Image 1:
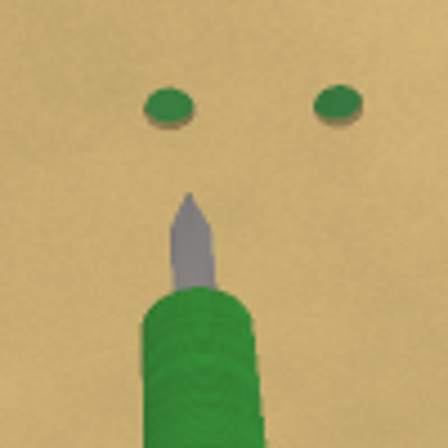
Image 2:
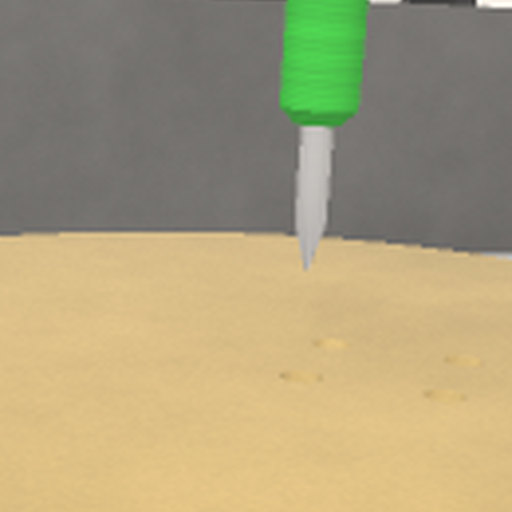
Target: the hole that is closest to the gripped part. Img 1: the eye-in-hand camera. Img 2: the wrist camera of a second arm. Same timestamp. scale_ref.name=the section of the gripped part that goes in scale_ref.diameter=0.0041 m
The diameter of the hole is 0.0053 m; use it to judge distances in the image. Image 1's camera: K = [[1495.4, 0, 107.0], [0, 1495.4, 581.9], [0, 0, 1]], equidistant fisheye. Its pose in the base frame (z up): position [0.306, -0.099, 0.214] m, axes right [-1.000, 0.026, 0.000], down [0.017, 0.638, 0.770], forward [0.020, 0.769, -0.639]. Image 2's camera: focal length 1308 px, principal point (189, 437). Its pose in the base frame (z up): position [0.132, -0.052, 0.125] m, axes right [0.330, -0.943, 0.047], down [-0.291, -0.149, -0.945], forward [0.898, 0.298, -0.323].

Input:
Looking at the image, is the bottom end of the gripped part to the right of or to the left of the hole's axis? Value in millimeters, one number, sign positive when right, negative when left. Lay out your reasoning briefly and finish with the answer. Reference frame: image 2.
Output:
Tip at (306, 269), hole at (332, 344)
Gap along the axis ≈ 10.1 mm
Pushed straight in, it lands at (301, 343)
Its miss has a component of 31.5 px left
Scale that way ≈ 7.4 px/mm
Offset = 31.5 / 7.4 = 4.3 mm
Answer: -4.3

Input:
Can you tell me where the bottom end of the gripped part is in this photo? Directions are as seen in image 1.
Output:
(188, 195)

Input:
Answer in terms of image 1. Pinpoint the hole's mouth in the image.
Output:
(169, 109)

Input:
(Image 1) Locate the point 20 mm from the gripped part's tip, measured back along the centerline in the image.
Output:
(197, 324)

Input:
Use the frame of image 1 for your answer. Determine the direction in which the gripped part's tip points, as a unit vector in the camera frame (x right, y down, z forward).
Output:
[0.00, -0.77, 0.64]

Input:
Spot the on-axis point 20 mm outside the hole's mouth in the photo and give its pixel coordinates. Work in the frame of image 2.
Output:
(345, 196)

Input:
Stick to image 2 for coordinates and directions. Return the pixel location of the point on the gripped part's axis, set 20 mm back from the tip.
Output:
(318, 115)

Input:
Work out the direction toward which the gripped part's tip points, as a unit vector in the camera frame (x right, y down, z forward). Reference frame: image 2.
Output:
[-0.05, 0.95, 0.32]

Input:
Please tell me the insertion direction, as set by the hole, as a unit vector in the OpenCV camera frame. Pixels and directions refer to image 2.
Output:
[-0.05, 0.95, 0.32]

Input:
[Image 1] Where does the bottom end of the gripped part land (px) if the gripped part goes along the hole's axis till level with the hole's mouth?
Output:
(184, 141)

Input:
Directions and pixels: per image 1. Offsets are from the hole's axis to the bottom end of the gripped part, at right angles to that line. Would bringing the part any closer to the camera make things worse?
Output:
No
